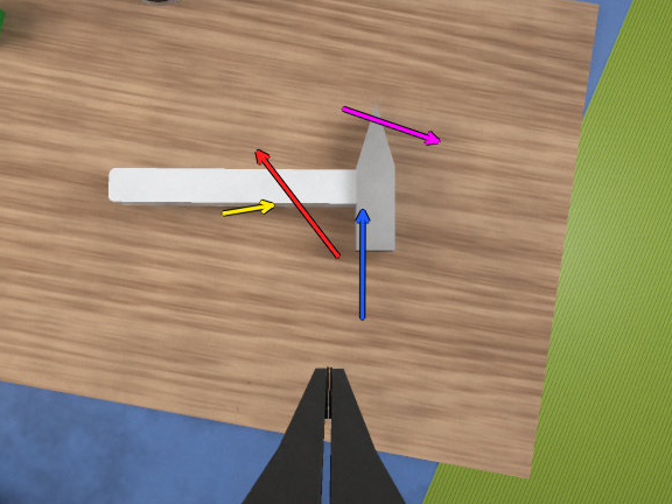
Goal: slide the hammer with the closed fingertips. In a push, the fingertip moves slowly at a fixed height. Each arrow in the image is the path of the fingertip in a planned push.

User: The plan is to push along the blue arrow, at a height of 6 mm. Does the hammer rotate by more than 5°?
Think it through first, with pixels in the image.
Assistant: The push goes from (362, 318) to (362, 211).
In the image, it goes mostly up.
The center of mass is at (360, 192).
The push's line passes through the center of mass.
Pushing up, through the center of mass, slides it with almost no turn.
Answer: No.
